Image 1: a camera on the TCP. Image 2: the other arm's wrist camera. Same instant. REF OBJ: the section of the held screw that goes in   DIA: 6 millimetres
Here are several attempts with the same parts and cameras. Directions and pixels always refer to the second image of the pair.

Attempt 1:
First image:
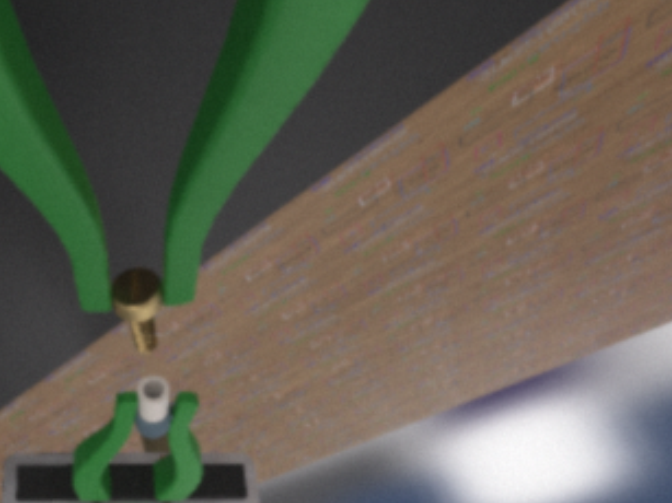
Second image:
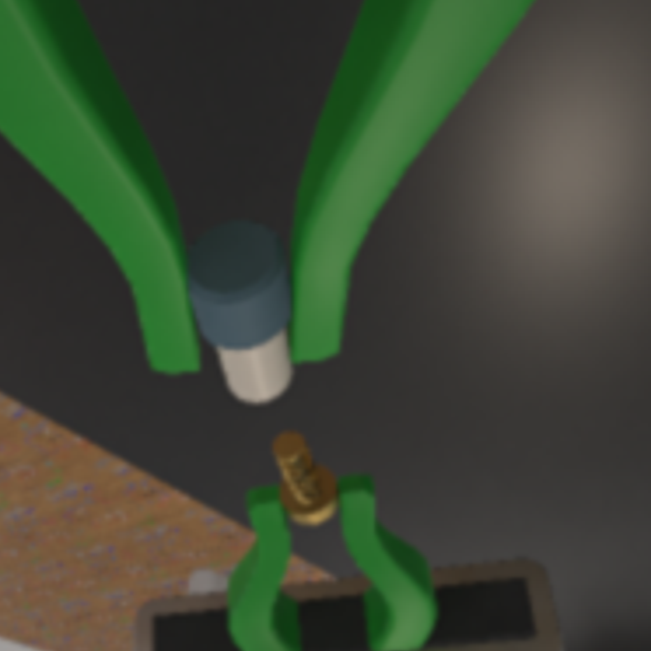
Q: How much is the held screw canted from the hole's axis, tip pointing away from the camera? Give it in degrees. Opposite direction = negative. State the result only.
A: 1
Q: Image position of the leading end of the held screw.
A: (288, 445)

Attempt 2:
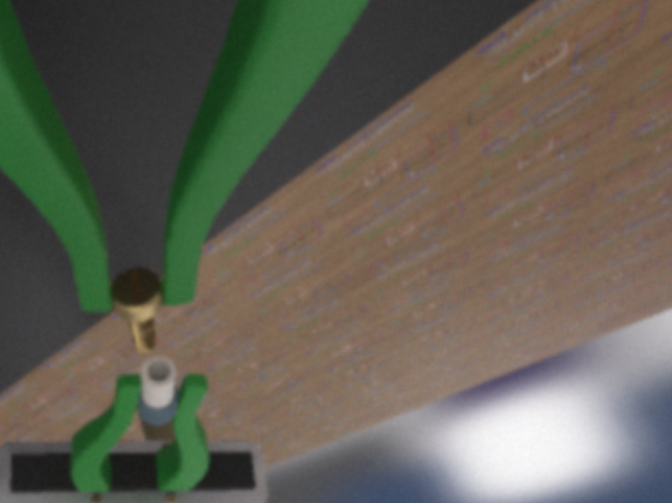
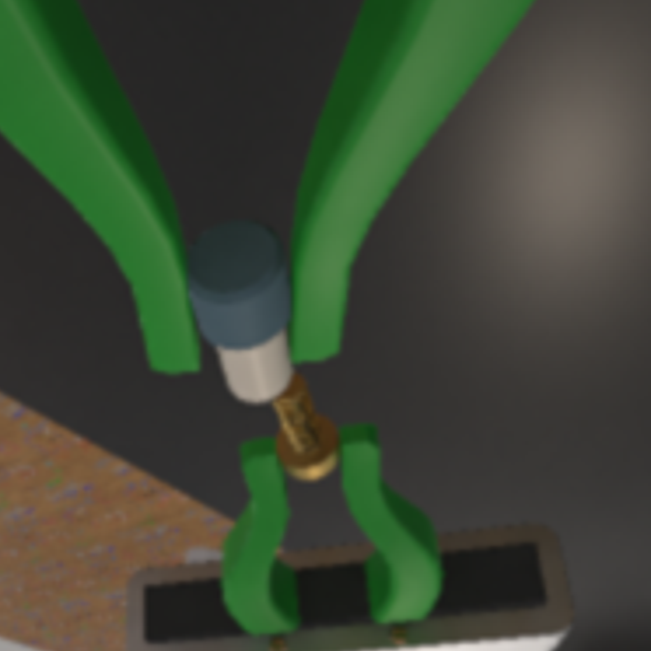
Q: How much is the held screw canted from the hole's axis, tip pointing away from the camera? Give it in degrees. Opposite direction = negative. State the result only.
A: 1
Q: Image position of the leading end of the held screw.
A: (287, 386)

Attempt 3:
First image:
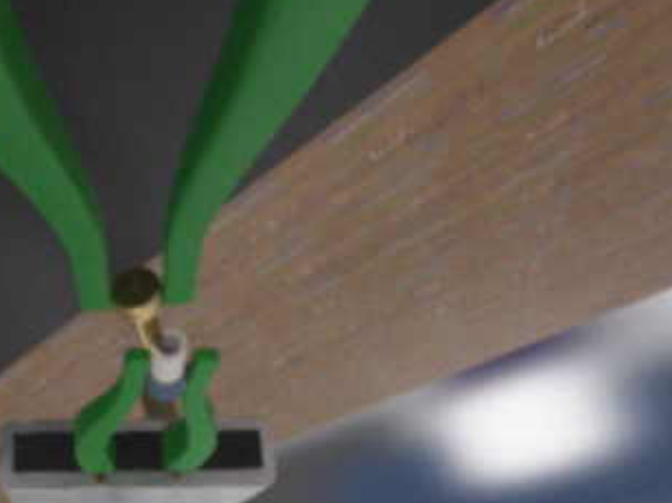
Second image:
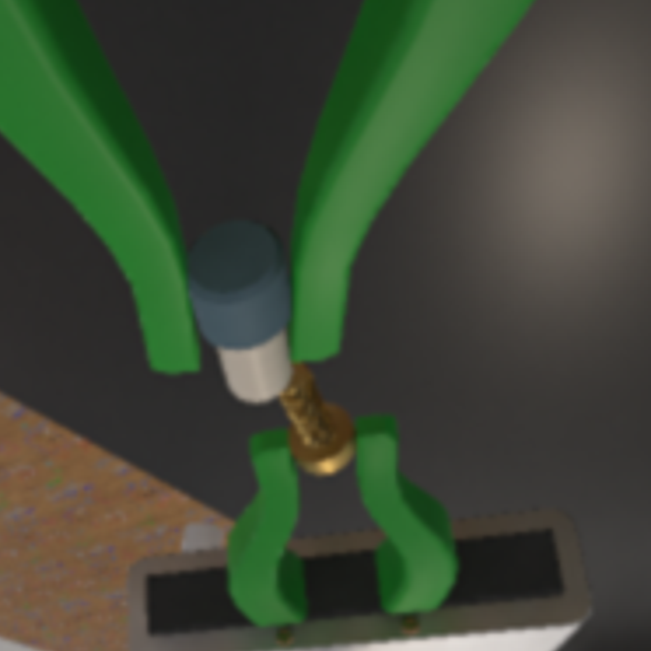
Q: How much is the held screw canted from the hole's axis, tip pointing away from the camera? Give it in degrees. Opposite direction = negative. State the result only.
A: 2
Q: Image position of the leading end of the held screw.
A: (290, 375)

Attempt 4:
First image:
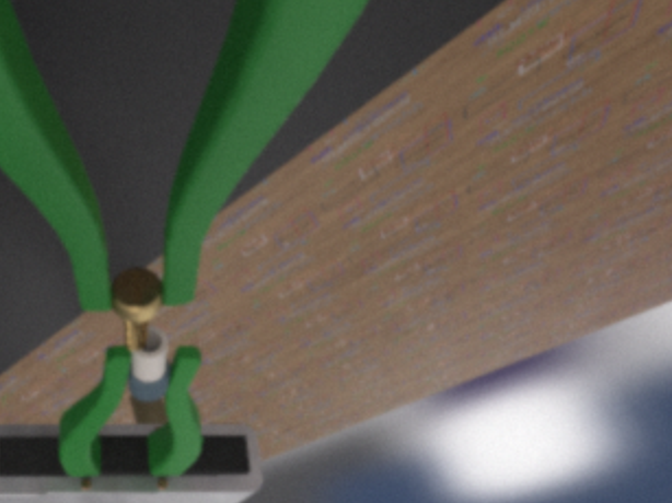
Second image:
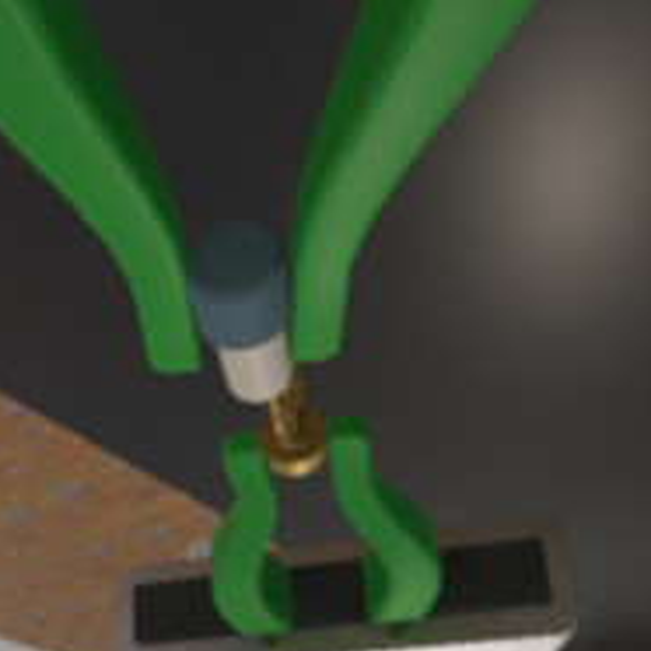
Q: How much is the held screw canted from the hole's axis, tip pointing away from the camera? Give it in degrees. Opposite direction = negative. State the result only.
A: 1
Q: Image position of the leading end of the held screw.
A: (283, 370)

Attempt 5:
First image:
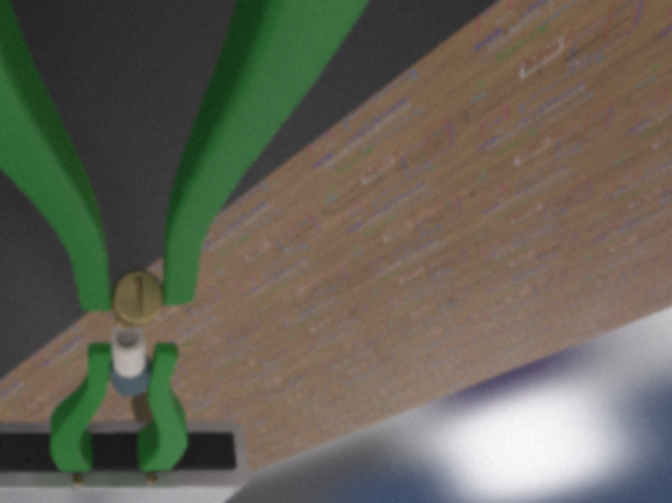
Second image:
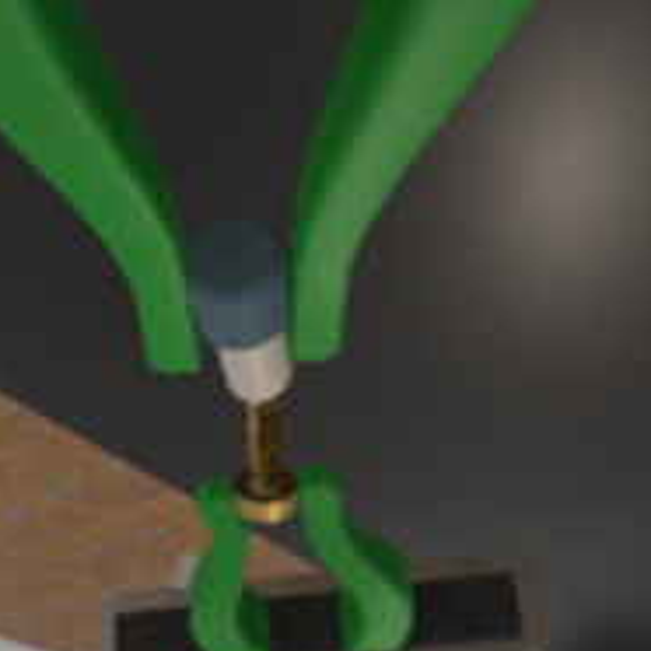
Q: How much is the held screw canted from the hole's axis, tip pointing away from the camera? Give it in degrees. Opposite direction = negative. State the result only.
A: 23
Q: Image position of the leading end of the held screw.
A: (266, 395)
